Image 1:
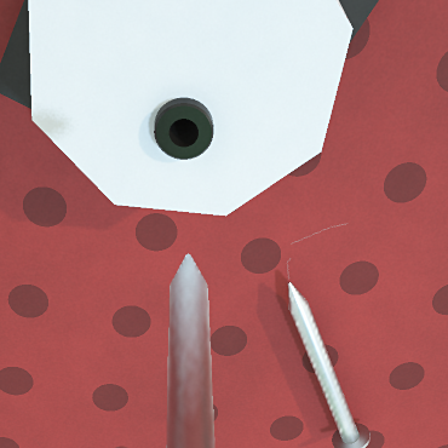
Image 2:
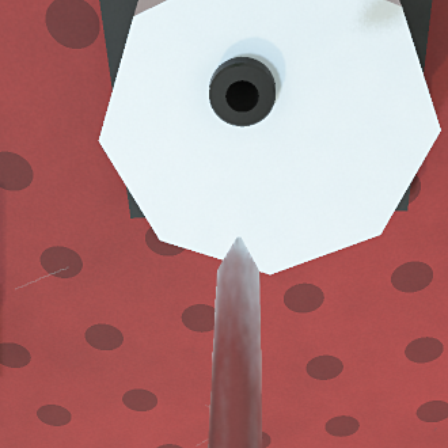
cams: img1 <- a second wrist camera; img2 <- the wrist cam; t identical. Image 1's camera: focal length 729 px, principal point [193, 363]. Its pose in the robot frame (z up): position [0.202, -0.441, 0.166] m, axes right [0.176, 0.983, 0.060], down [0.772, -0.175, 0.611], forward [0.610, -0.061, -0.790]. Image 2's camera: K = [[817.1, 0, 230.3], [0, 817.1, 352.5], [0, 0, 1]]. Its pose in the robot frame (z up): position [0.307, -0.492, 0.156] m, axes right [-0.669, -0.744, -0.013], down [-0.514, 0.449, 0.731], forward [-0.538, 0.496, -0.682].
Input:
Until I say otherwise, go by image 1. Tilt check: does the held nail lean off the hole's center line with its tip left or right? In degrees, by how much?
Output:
0.0°
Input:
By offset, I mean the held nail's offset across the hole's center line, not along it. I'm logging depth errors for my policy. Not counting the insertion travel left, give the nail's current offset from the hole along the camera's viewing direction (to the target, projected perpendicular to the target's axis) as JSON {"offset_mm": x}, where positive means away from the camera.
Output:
{"offset_mm": -0.7}
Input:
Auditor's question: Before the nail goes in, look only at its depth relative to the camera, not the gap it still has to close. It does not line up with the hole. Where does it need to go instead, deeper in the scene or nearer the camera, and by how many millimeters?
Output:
Deeper in the scene, 0.7 mm
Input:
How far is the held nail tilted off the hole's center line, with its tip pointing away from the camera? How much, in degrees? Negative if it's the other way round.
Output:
0.0
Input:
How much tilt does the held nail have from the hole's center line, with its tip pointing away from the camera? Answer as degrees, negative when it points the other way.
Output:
0.0
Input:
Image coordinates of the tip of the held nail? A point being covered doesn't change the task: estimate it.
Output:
[188, 256]
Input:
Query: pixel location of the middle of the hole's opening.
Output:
[183, 133]
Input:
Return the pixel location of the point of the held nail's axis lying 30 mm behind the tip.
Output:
[190, 401]
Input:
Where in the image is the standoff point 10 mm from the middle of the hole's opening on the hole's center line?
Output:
[183, 157]
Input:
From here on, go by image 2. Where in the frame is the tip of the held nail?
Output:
[238, 239]
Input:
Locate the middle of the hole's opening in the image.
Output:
[242, 96]
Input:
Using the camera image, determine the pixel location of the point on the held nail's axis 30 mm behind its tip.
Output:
[236, 398]
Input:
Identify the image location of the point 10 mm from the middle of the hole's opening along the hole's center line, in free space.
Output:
[241, 122]
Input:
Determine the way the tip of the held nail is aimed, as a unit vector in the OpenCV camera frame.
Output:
[0.02, -0.66, 0.75]
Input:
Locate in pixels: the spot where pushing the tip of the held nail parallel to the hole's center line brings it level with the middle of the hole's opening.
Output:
[241, 101]
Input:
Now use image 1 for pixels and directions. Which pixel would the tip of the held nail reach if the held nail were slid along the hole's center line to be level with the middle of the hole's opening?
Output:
[186, 129]
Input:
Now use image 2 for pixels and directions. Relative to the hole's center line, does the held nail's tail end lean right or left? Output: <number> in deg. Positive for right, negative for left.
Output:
0.0
